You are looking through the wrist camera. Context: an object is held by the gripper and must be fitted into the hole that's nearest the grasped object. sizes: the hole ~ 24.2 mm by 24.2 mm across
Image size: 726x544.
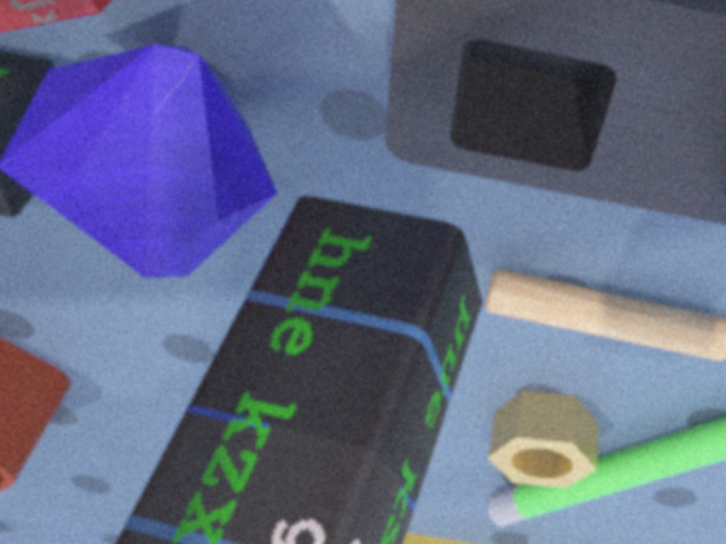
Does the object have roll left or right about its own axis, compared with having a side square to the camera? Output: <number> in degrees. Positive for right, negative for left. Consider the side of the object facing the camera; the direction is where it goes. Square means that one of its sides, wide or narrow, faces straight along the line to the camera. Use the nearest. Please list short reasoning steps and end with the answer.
Across its leading end, its midline runs from (317, 237) to (475, 269)
Square to the camera, that would run from (314, 222) to (473, 283)
So it's rolled about 22° left
=> -22

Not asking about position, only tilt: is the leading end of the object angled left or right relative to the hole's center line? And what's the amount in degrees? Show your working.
Leading end at (394, 252)
30 mm back along its center line: (299, 478)
If it were straight, that would be at (331, 467)
The difference has a component of 31.9 px left
At about 9.0 px/mm, that's 31.9 / 9.0 = 3.5 mm
Its tail end leans asin(3.5 / 30) = 7° that way, so its leading end points right
=> 7° right

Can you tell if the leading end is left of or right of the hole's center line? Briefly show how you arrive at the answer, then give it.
Leading end at (394, 252), hole at (530, 109)
Gap along the axis ≈ 28.5 mm
Pushed straight in, it lands at (435, 115)
Its miss has a component of 90.6 px left
Scale that way ≈ 6.18 px/mm
Offset = 90.6 / 6.18 = 14.7 mm
=> Left

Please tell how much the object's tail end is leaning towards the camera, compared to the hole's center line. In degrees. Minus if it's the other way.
-12

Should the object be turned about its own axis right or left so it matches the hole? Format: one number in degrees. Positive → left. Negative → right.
-12

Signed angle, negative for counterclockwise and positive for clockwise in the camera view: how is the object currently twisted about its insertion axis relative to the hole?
-12°

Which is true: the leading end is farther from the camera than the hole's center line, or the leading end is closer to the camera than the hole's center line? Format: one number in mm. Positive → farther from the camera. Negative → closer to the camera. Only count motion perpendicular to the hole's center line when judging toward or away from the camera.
+5.9

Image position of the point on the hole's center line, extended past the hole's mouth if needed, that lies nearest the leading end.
(506, 248)

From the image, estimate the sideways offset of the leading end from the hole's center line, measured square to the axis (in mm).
15.8
